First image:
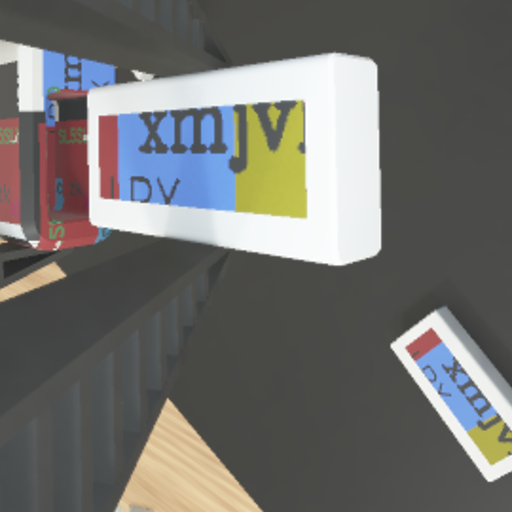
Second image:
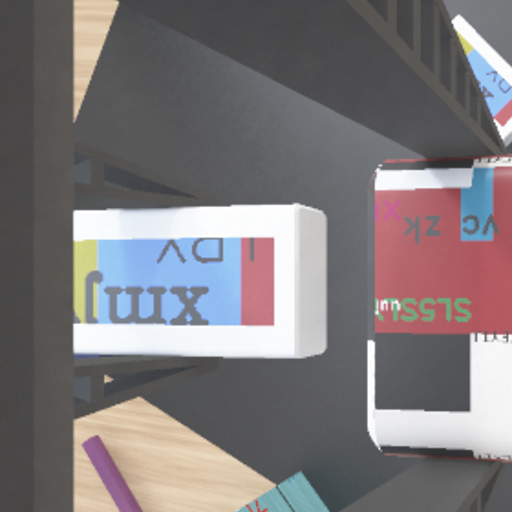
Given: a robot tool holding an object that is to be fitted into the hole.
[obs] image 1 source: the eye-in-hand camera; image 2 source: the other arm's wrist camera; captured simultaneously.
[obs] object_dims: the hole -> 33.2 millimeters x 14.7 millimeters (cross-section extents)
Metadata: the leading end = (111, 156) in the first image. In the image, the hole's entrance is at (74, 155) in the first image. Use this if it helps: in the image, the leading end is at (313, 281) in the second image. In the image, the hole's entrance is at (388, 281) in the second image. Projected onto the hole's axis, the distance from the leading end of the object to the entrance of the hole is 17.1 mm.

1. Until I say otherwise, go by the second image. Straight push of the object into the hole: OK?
Yes. It's lined up and straight, so slide it straight in.
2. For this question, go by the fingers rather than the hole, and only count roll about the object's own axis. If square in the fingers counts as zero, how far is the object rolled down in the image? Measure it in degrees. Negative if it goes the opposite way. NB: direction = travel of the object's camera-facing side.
0
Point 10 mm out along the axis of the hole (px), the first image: (95, 155)
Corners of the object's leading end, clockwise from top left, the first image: (88, 90), (131, 92), (133, 218), (90, 223)
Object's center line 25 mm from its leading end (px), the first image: (180, 156)
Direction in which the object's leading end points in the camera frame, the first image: [-0.69, 0.02, 0.72]
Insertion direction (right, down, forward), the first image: [-0.69, 0.02, 0.72]
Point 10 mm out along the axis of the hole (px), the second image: (344, 281)
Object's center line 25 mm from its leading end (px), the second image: (209, 282)
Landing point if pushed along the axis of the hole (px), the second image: (388, 281)
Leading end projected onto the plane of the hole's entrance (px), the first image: (74, 155)
